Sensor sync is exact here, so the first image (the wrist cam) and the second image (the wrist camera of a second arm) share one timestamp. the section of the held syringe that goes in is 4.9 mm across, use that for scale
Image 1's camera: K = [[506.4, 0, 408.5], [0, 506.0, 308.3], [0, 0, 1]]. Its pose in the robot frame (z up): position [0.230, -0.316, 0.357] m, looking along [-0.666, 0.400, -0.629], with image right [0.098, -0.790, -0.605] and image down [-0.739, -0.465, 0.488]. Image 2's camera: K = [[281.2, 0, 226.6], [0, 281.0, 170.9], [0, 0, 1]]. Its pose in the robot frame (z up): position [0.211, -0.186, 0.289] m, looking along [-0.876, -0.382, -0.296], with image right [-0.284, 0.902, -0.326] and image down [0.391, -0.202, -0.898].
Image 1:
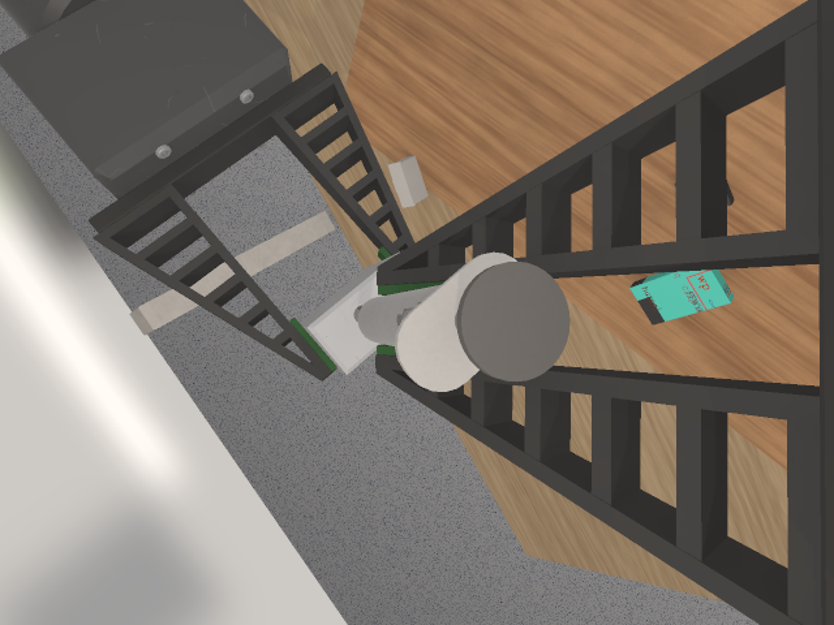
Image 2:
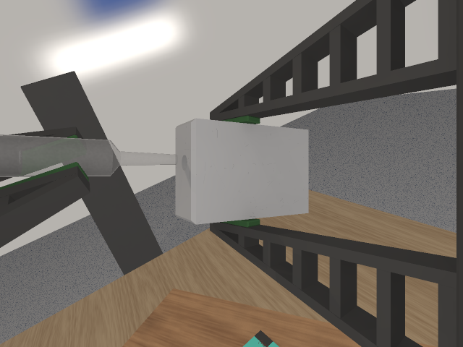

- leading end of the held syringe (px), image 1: x=363, y=319
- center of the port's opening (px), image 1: x=363, y=314
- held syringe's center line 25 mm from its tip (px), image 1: x=381, y=319
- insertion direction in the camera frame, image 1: [-0.27, 0.02, 0.96]
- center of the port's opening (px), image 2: x=184, y=162
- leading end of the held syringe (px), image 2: x=176, y=159
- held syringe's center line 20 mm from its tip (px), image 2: x=121, y=158
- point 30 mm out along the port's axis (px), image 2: x=98, y=161
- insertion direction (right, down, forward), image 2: [0.87, 0.00, 0.50]
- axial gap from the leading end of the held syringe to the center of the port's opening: 2.9 mm
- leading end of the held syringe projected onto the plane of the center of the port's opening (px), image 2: x=183, y=159
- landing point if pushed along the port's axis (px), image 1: x=362, y=319
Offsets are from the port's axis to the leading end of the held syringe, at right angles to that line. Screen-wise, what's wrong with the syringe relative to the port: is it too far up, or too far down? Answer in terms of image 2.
It's too far up on the screen.
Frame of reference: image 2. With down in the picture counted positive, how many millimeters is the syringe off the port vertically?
-1.2 mm
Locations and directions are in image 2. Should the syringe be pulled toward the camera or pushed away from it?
pulled
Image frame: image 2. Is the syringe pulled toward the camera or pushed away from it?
pushed
